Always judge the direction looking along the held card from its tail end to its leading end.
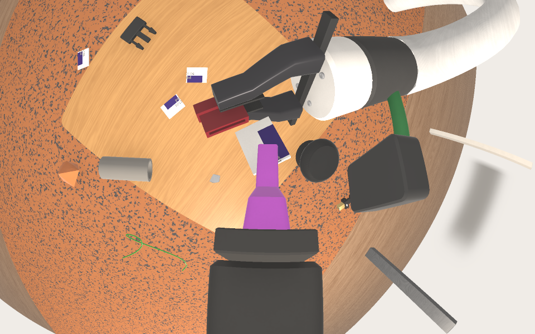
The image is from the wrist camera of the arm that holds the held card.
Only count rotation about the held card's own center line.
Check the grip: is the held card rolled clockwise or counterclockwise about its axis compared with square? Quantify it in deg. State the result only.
Counterclockwise, 15°
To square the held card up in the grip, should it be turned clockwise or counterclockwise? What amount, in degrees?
Clockwise, 15°
